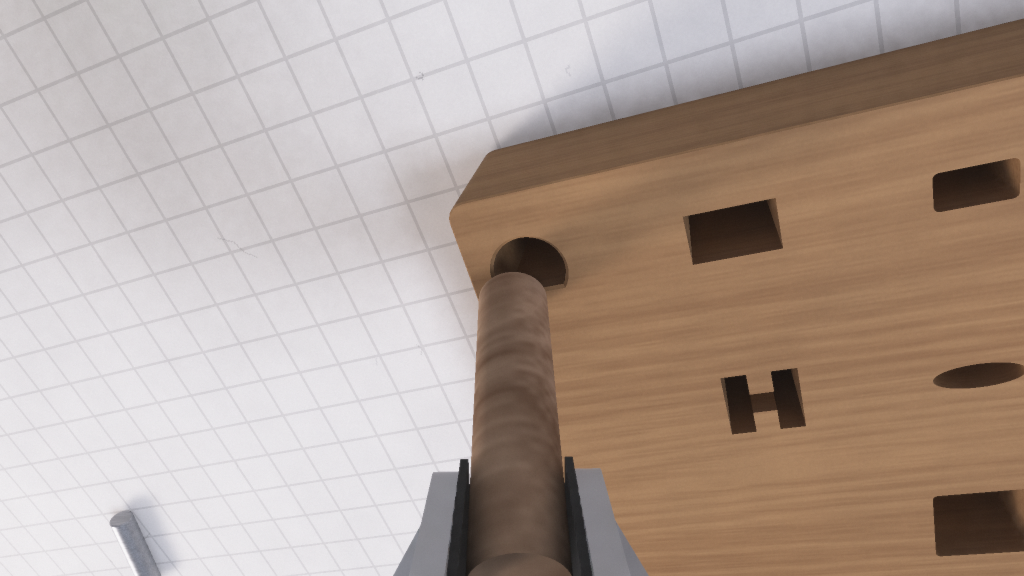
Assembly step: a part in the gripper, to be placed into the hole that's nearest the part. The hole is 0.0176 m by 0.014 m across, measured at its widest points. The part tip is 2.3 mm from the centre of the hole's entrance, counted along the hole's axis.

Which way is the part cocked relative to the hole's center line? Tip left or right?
Left
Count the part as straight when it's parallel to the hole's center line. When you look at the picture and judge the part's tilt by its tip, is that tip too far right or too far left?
The tip is too far left.
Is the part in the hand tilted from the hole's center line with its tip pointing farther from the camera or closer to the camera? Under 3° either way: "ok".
ok
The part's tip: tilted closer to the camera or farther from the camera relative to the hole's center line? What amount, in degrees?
1° closer
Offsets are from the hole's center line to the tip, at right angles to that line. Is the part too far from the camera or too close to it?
Too far from the camera, by 7.8 mm.
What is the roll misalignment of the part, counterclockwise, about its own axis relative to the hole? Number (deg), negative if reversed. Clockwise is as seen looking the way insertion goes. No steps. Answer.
14
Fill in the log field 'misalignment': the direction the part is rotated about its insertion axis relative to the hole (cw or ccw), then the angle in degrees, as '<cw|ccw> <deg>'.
ccw 14
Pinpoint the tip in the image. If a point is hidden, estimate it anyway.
(512,300)
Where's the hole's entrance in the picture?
(529,271)
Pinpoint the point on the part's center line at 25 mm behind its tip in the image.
(514,367)
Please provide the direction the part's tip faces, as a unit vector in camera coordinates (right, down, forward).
[-0.01, -0.55, 0.83]
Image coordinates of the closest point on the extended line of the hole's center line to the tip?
(527,276)
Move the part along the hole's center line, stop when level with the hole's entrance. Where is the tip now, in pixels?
(514,296)
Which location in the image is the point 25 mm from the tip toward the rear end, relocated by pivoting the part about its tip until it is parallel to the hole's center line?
(492,359)
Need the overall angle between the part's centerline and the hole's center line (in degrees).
12
